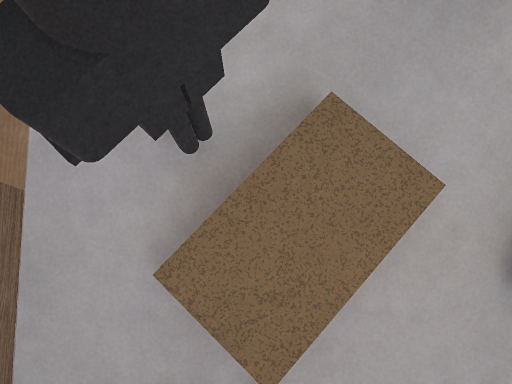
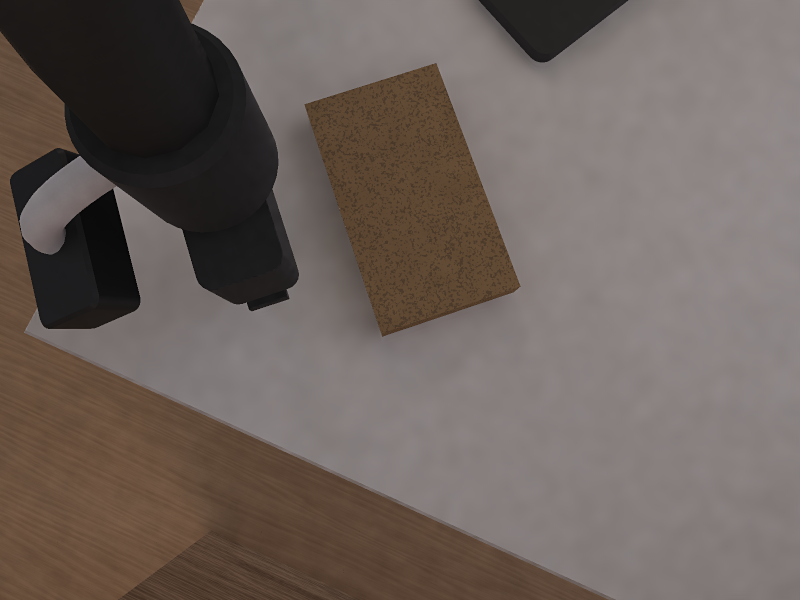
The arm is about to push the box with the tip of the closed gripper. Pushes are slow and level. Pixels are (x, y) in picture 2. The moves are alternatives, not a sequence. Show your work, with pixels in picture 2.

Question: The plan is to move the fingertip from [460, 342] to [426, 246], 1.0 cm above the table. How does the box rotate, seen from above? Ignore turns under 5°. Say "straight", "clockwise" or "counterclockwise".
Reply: Center of mass: [409, 198]
The line of the push goes through the center of mass.
That leaves almost no lever to turn it.
Answer: straight

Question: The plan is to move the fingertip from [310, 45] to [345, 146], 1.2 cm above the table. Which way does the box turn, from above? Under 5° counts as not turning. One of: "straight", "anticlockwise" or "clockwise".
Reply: Center of mass: [409, 198]
Looking along the push, its line passes 2.7 cm right of the center of mass.
Pushing on the right turns it counterclockwise.
Answer: anticlockwise

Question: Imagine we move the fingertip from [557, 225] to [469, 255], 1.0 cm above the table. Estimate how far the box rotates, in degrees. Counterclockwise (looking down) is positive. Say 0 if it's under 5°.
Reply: Center of mass: [409, 198]
Looking along the push, its line passes 4.5 cm left of the center of mass.
Pushing on the left turns it clockwise.
Answer: -14

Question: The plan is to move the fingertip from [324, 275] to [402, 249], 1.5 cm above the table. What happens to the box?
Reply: Center of mass: [409, 198]
Looking along the push, its line passes 3.0 cm right of the center of mass.
Pushing on the right turns it counterclockwise.
Answer: It slides, and turns counterclockwise by about 15° (seen from above).

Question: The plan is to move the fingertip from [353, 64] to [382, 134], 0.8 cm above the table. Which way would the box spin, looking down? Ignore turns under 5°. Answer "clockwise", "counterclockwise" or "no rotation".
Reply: Center of mass: [409, 198]
The line of the push goes through the center of mass.
That leaves almost no lever to turn it.
Answer: no rotation

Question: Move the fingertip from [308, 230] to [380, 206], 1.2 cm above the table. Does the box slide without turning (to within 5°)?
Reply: Center of mass: [409, 198]
The line of the push goes through the center of mass.
That leaves almost no lever to turn it.
Answer: Yes.
